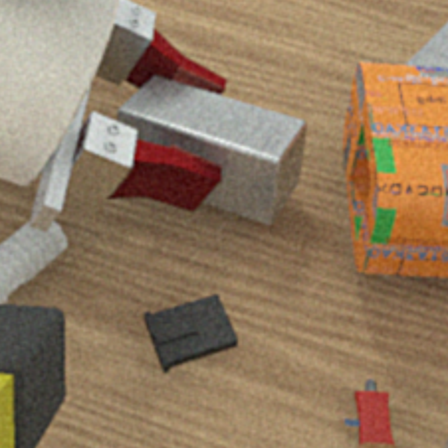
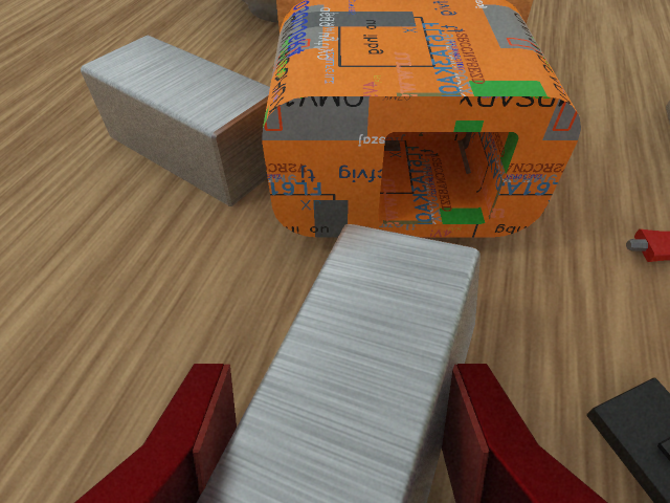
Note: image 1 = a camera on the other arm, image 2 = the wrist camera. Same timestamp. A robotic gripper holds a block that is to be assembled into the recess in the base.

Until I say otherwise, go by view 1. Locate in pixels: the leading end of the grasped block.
(290, 173)
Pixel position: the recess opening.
(359, 181)
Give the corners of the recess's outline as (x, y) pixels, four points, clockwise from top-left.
(362, 119), (371, 184), (356, 243), (349, 178)
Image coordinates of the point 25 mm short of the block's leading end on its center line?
(227, 153)
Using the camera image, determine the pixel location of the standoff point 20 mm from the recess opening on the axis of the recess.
(302, 178)
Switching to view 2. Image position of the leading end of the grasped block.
(413, 274)
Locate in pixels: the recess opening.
(442, 182)
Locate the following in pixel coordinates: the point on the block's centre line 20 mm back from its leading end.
(384, 349)
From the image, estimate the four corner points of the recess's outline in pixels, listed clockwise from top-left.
(385, 131), (521, 131), (488, 224), (377, 224)
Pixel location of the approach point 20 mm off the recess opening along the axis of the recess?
(455, 243)
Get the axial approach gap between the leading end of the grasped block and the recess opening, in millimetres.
23
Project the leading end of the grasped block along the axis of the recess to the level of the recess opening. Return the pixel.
(404, 203)
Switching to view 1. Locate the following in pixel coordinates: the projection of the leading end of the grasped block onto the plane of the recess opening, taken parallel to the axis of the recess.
(354, 176)
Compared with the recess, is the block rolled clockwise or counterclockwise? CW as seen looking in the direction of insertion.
Counterclockwise
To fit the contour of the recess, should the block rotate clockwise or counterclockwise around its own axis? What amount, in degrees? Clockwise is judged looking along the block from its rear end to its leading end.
10° clockwise
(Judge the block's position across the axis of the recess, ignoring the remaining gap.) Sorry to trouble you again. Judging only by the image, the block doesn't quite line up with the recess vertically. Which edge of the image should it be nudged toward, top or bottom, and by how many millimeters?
Bottom, 1 mm
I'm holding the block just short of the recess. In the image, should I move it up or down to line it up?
down
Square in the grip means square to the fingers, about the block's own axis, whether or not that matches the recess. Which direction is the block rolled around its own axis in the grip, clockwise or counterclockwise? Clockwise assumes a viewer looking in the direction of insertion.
Counterclockwise
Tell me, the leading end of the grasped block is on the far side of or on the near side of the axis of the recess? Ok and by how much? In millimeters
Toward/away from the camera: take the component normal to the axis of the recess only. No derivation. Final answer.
11 mm to the far side
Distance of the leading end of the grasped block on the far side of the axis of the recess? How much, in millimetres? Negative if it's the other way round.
11
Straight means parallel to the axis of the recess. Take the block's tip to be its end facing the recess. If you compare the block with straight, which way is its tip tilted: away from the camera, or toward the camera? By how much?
Toward the camera, 19 degrees
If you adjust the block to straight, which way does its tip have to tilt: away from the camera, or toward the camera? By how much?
Away from the camera, 19 degrees
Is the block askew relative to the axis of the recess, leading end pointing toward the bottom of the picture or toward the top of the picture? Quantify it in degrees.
14° down
